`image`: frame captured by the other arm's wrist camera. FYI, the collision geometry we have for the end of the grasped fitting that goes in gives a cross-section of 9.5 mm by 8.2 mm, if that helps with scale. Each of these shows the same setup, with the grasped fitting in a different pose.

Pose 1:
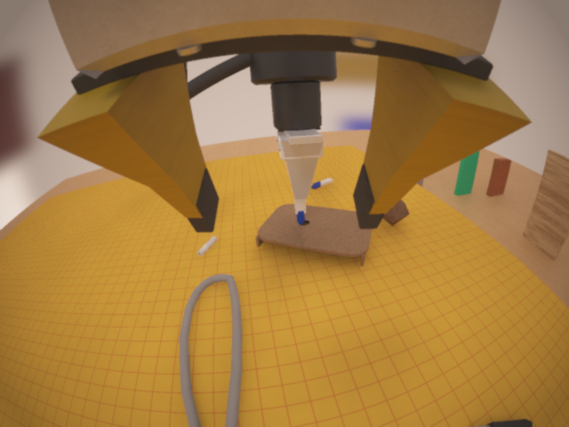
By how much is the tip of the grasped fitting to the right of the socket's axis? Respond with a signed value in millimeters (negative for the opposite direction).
-4.3
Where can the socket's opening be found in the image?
(305, 222)

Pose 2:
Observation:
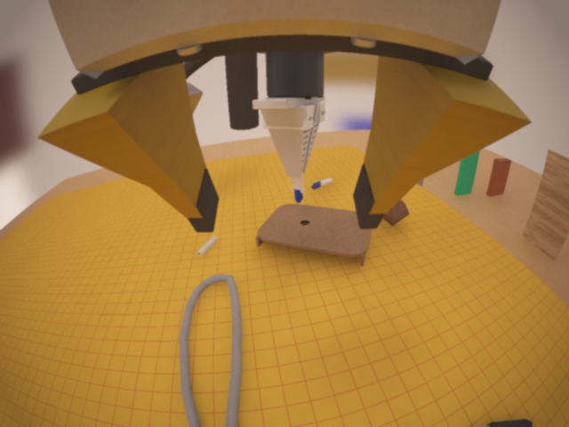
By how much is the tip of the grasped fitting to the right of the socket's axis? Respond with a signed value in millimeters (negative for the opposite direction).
-5.2
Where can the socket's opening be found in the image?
(305, 222)

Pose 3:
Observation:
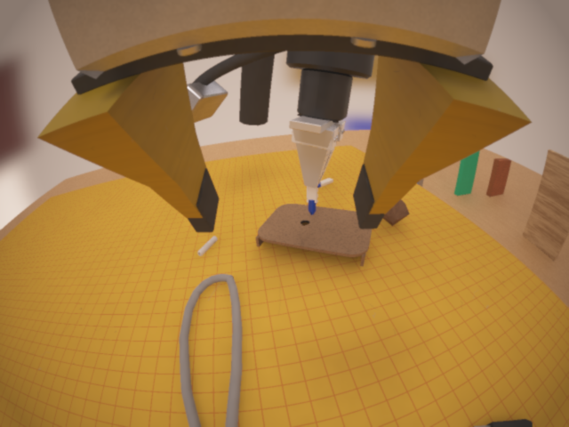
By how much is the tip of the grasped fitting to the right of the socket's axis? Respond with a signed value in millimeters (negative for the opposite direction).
+7.5
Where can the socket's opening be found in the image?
(305, 222)

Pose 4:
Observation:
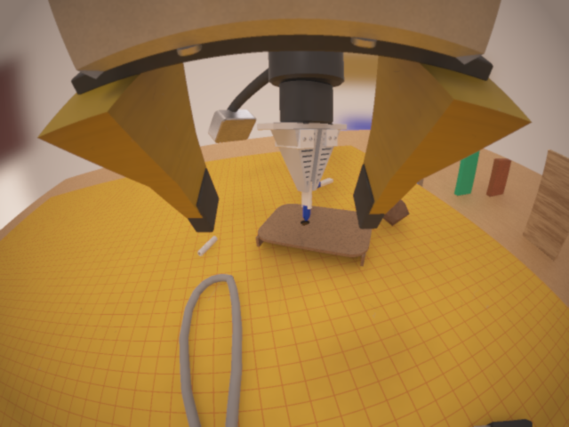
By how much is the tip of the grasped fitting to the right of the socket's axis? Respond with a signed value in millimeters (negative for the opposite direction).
+1.6
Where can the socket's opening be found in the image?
(305, 222)

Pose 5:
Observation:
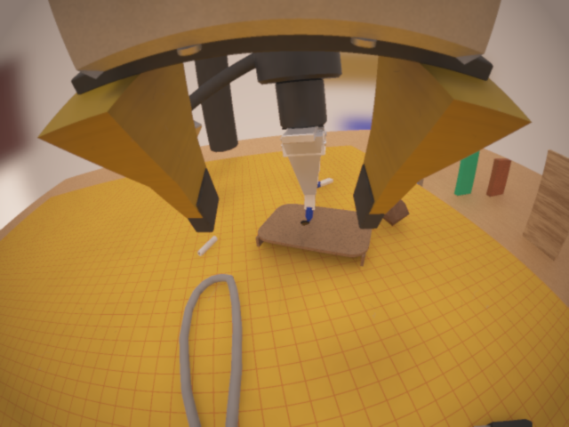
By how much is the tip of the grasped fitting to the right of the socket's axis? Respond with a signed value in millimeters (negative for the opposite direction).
+4.0
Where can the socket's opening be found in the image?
(305, 222)

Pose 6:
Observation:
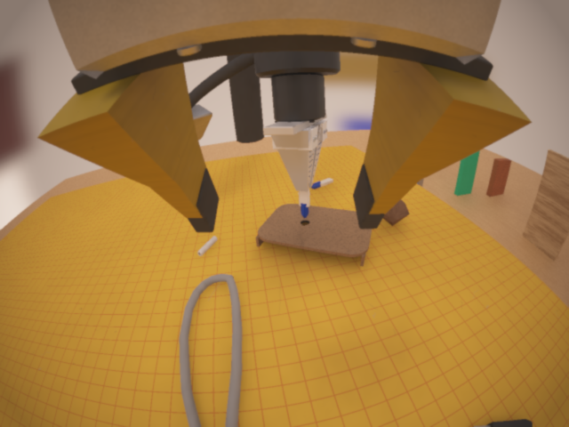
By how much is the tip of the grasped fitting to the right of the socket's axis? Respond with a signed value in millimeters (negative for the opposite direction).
0.0
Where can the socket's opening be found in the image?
(305, 222)

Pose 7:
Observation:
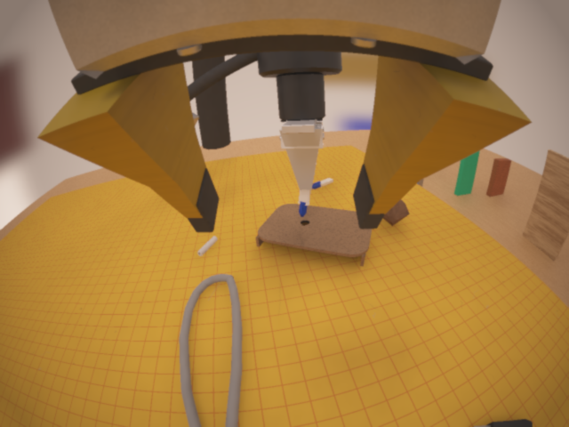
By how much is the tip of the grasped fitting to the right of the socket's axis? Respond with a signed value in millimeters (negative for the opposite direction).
-2.9
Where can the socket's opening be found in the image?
(305, 222)
